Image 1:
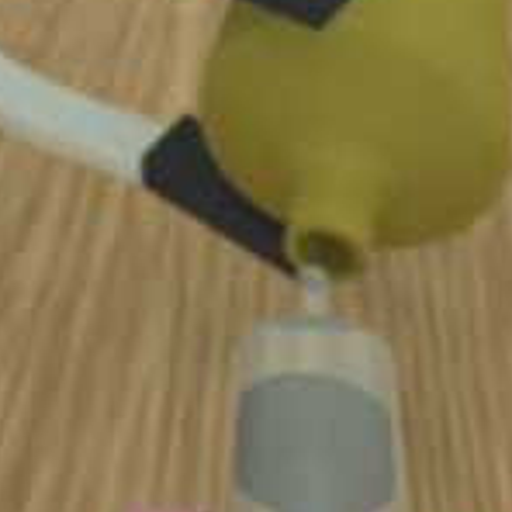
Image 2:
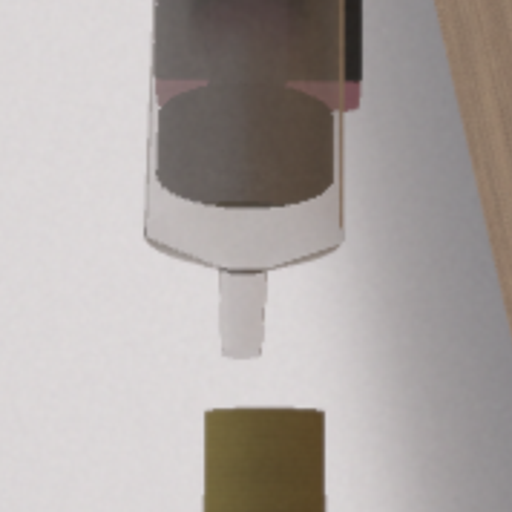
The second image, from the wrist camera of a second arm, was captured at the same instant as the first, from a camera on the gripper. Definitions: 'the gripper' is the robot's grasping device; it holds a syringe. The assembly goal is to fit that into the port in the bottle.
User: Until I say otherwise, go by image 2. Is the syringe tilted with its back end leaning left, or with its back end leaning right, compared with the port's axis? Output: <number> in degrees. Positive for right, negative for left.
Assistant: +1

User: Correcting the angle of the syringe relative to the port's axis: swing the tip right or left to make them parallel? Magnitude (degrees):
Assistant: 1° right

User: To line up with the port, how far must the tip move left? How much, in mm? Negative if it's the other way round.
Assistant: -2.1

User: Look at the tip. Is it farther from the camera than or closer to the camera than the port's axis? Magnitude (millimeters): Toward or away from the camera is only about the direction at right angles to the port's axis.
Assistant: 0.9 mm closer

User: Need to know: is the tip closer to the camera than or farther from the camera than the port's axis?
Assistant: Closer

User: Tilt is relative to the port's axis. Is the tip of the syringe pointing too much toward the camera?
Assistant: Yes

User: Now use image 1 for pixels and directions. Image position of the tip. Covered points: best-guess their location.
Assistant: (312, 276)

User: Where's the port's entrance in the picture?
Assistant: (325, 253)

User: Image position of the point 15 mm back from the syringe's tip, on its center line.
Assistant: (312, 396)

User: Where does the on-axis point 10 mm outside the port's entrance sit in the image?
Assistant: (313, 323)

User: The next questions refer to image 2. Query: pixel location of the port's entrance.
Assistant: (264, 411)

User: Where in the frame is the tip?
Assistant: (241, 354)

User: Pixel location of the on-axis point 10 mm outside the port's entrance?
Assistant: (264, 303)

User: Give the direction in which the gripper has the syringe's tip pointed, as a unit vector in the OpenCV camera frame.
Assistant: [-0.01, 0.95, -0.33]

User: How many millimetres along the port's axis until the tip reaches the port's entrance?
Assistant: 5.2 mm

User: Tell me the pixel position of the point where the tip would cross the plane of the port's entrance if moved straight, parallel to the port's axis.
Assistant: (241, 410)

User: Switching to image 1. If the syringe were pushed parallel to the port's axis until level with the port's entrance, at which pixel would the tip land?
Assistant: (319, 241)

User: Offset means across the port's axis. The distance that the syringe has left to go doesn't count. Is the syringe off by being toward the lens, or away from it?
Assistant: Toward the lens, 2.0 mm.

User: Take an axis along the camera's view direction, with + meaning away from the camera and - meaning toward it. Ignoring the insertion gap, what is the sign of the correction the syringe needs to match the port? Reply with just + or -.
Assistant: +
